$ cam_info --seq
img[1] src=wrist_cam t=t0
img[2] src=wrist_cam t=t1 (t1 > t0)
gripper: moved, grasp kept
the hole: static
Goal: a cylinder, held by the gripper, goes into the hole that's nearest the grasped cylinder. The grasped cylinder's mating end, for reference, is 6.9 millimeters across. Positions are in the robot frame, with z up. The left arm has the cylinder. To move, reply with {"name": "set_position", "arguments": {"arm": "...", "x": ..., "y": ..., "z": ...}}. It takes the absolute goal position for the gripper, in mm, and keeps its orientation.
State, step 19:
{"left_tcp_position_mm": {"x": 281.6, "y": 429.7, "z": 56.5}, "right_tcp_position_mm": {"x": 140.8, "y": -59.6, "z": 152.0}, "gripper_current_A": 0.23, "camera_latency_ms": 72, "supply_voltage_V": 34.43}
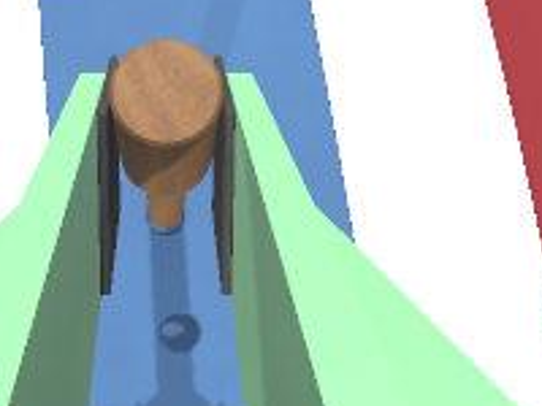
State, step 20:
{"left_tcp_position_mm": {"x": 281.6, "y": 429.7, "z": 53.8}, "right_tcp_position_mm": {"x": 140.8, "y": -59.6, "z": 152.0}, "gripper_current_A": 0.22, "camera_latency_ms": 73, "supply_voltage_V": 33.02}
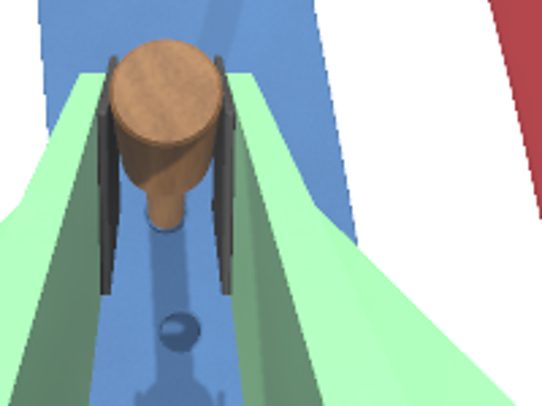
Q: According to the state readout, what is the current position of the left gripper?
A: {"x": 281.6, "y": 429.7, "z": 53.8}

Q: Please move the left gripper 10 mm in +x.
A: {"name": "set_position", "arguments": {"arm": "left", "x": 291.6, "y": 429.7, "z": 53.8}}

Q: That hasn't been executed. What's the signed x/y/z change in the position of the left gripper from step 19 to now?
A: {"x": 0.0, "y": 0.0, "z": -2.7}
